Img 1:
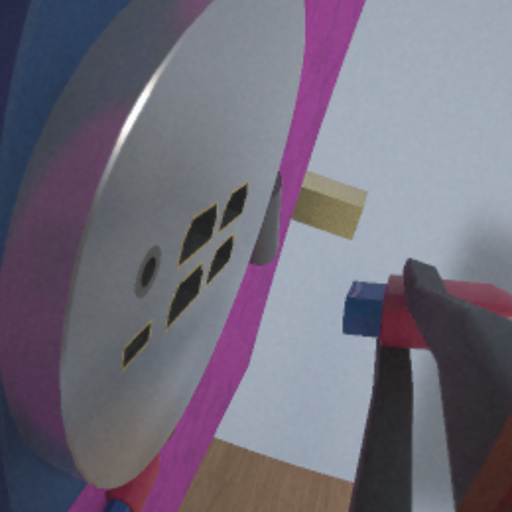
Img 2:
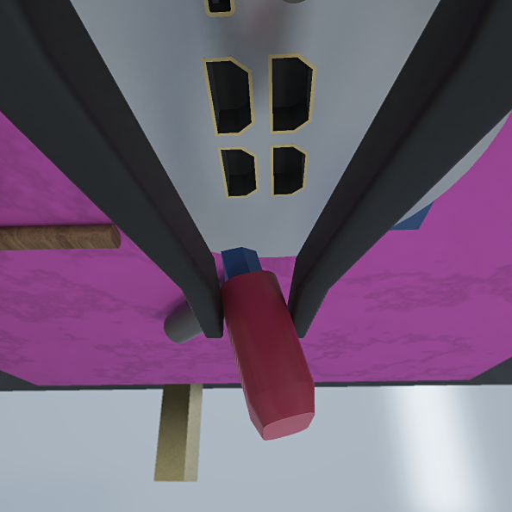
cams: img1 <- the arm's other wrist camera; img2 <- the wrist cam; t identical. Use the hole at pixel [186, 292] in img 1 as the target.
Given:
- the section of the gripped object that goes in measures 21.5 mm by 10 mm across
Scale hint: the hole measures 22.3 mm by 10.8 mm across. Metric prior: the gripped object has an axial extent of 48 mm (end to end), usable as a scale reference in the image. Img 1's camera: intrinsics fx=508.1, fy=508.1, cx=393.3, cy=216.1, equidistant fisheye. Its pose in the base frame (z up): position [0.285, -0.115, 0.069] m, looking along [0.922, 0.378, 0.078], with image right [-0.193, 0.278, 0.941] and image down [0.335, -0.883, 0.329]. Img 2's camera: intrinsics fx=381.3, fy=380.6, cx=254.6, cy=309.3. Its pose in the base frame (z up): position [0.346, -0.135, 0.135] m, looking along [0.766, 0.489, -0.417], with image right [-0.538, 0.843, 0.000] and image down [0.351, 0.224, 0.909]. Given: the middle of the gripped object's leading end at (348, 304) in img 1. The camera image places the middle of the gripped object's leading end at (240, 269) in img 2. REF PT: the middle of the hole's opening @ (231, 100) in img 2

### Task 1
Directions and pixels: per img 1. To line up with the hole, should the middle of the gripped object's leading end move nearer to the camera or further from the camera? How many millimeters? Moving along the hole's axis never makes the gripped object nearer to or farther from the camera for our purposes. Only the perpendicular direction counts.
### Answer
22 mm nearer

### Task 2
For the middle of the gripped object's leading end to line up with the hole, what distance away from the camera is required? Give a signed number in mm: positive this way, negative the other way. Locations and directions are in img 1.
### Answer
-22

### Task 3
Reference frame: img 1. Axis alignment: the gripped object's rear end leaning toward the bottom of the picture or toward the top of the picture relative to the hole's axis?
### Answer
Up

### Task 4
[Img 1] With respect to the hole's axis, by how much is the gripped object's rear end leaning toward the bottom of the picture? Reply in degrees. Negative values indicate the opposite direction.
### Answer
-12

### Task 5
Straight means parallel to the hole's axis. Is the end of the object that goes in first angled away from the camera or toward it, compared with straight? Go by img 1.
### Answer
away

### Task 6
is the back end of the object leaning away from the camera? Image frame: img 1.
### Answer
no

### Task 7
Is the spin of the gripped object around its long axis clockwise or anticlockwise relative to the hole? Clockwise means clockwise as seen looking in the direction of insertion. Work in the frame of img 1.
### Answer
Clockwise

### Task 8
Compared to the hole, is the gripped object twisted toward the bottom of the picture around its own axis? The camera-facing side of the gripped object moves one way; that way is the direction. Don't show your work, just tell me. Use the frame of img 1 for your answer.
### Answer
No
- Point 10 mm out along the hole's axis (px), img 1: (222, 306)
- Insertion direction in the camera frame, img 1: [-0.94, -0.33, -0.08]
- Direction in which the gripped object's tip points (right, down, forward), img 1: [-0.99, -0.10, 0.05]
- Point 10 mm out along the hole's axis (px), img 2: (230, 124)
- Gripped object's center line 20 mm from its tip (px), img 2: (257, 326)
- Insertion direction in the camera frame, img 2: [0.00, -0.91, 0.42]
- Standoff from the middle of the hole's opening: 41 mm
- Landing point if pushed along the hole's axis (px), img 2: (242, 166)
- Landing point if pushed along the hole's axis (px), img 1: (218, 257)
